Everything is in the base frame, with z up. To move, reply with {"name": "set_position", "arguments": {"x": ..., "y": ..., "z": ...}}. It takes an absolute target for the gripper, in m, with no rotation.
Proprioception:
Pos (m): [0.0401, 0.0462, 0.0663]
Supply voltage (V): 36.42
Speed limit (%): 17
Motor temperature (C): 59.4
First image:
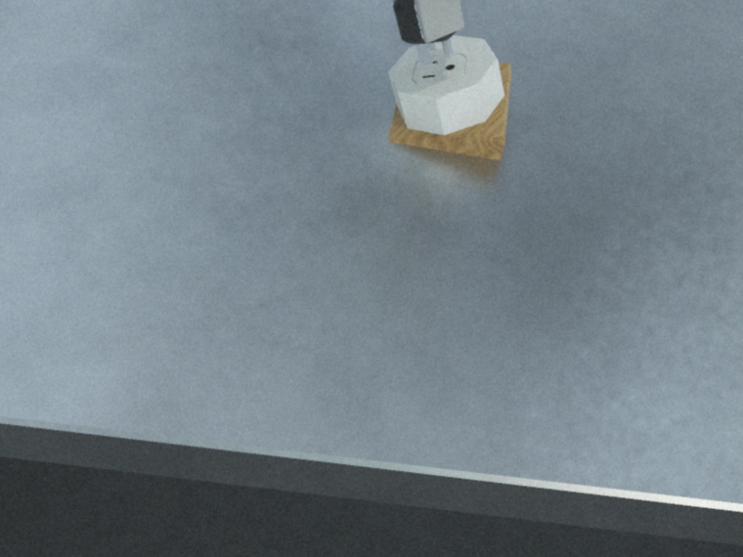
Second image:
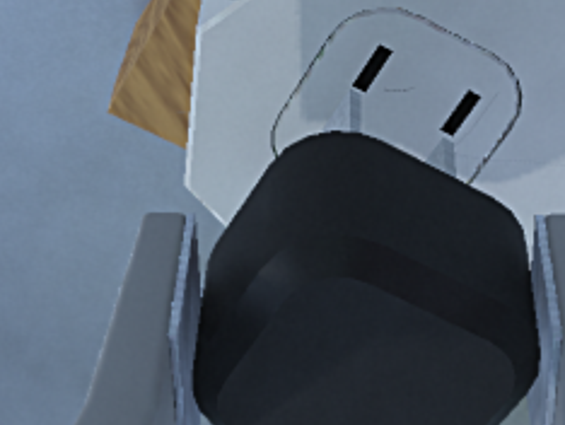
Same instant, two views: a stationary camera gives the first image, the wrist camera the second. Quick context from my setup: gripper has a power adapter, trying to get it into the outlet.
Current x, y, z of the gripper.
[0.0401, 0.0462, 0.0663]
